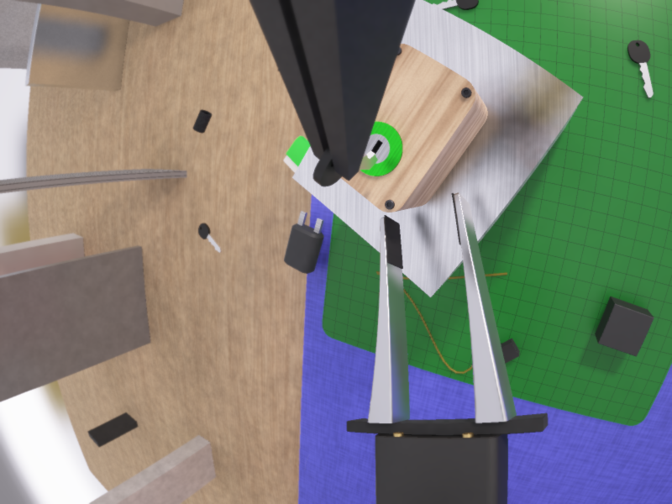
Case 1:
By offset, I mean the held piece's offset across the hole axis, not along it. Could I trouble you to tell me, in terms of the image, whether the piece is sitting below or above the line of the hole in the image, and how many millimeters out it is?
Below, 5.6 mm
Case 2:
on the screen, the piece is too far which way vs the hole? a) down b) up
a
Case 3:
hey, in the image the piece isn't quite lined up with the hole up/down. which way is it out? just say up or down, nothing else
down
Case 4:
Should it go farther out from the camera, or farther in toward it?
Farther out from the camera, 4.1 mm.
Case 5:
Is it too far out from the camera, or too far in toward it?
Too far in toward the camera, 4.1 mm.
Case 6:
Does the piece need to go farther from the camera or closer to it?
Farther from the camera, by 4.1 mm.
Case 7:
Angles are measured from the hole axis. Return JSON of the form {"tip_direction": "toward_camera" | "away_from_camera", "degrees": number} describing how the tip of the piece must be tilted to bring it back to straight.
{"tip_direction": "toward_camera", "degrees": 6.3}
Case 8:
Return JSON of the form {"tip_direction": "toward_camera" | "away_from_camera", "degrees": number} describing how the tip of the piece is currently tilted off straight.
{"tip_direction": "away_from_camera", "degrees": 6.3}
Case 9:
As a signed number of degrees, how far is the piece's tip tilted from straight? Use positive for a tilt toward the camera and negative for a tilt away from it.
-6.3°
